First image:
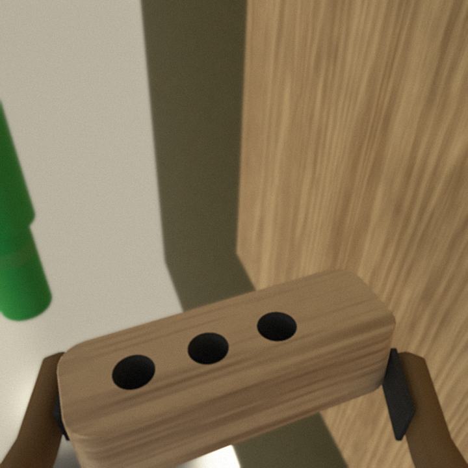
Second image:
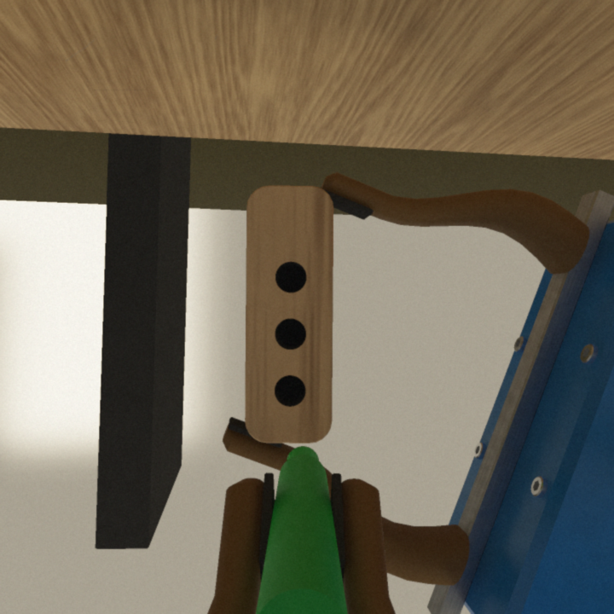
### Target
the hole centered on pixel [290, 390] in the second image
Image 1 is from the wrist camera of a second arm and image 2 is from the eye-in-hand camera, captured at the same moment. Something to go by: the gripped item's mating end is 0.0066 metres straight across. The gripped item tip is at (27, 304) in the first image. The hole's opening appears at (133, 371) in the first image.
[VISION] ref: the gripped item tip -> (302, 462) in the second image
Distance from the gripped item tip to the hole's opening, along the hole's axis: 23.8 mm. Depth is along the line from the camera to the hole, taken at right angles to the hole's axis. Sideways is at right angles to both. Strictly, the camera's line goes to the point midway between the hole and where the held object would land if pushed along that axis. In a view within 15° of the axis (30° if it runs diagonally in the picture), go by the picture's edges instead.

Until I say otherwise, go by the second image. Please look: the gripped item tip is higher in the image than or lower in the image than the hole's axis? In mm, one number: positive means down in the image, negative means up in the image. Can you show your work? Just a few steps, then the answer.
Tip at (302, 462), hole at (290, 390)
Gap along the axis ≈ 23.8 mm
Pushed straight in, it lands at (304, 438)
Its miss has a component of 47.4 px down in the image
Scale that way ≈ 4.16 px/mm
Offset = 47.4 / 4.16 = 11.4 mm
=> 11.4

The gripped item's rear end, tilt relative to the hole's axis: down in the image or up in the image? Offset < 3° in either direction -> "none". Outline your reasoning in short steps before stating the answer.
Tip at (302, 462)
50 mm back along its center line: (302, 549)
If it were straight, that would be at (297, 556)
The difference has a component of 6.9 px up in the image
At about 7.88 px/mm, that's 6.9 / 7.88 = 0.9 mm
Its rear end leans asin(0.9 / 50) = 1° that way, so its tip points down in the image
=> none

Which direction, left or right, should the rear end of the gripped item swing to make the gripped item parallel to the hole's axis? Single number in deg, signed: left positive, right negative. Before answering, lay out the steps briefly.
Tip at (302, 462)
50 mm back along its center line: (302, 549)
If it were straight, that would be at (297, 556)
The difference has a component of 5.0 px right
At about 7.88 px/mm, that's 5.0 / 7.88 = 0.6 mm
Its rear end leans asin(0.6 / 50) = 1° that way, so its tip points left
=> 1

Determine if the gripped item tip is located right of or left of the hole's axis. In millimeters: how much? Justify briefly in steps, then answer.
Tip at (302, 462), hole at (290, 390)
Gap along the axis ≈ 23.8 mm
Pushed straight in, it lands at (304, 438)
Its miss has a component of 14.2 px right
Scale that way ≈ 4.16 px/mm
Offset = 14.2 / 4.16 = 3.4 mm
=> Right, 3.4 mm

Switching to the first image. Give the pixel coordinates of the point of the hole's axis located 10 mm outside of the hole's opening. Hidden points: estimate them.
(124, 332)

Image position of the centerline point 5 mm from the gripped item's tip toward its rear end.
(16, 276)

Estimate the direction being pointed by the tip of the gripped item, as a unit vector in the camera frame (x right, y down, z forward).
[0.02, 0.80, 0.60]

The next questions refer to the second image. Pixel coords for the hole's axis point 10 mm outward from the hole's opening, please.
(288, 396)

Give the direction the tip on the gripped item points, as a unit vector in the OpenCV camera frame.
[0.00, 0.02, 1.00]

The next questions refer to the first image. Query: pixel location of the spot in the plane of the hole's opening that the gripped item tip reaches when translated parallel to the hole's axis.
(69, 409)
